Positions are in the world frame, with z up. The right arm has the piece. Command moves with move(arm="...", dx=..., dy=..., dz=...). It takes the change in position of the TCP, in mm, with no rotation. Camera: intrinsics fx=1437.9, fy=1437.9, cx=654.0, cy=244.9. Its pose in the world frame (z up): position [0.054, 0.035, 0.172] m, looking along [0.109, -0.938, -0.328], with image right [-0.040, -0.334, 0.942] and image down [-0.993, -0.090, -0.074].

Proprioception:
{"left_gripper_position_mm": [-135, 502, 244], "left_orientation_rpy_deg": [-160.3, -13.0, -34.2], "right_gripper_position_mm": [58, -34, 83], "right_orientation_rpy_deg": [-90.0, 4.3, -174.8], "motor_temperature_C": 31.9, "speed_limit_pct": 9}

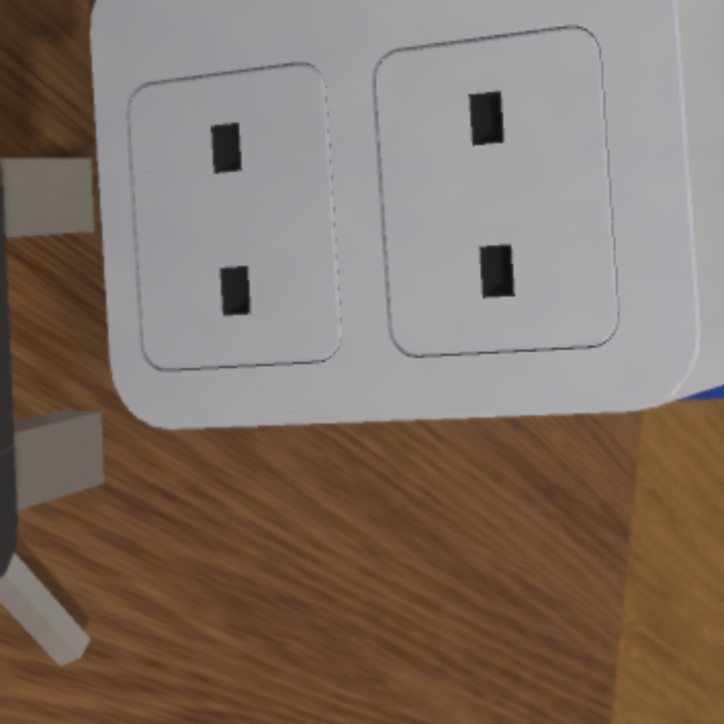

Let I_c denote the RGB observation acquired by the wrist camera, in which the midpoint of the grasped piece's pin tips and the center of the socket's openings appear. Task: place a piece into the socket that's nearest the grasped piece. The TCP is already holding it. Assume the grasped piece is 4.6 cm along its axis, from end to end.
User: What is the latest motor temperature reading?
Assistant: 31.9 C

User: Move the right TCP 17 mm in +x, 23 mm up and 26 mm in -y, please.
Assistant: move(arm="right", dx=17, dy=-26, dz=23)
